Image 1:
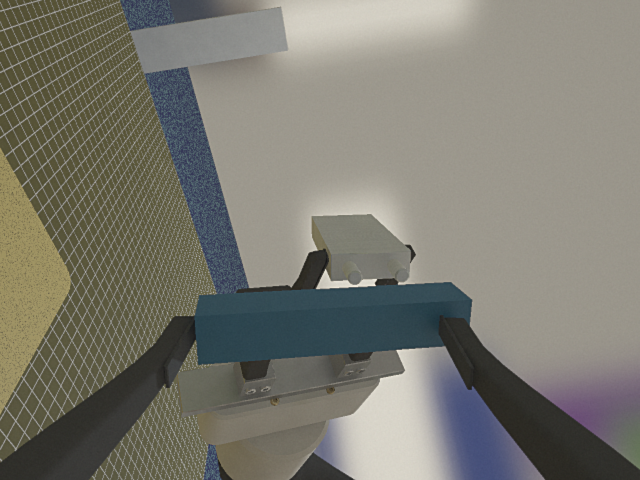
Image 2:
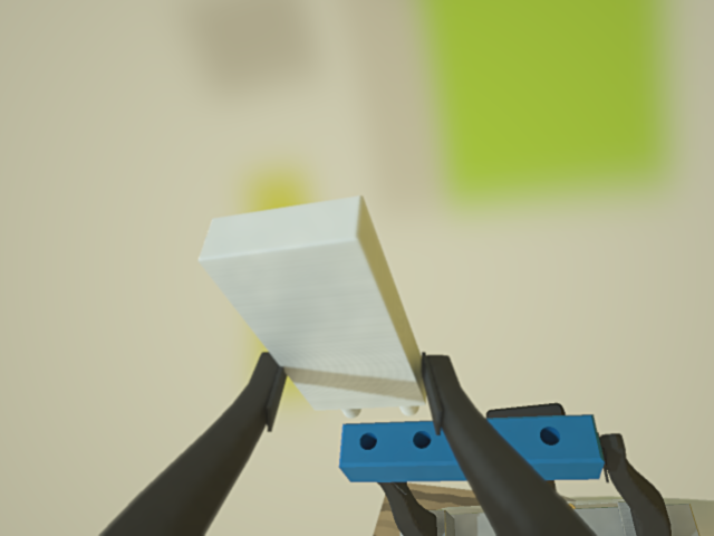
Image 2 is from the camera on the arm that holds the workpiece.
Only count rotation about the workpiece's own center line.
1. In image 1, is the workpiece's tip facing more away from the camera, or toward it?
toward
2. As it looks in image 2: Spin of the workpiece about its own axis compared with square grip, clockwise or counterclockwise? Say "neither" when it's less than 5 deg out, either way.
neither
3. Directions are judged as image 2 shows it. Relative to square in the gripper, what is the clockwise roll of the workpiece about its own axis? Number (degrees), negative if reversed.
+4
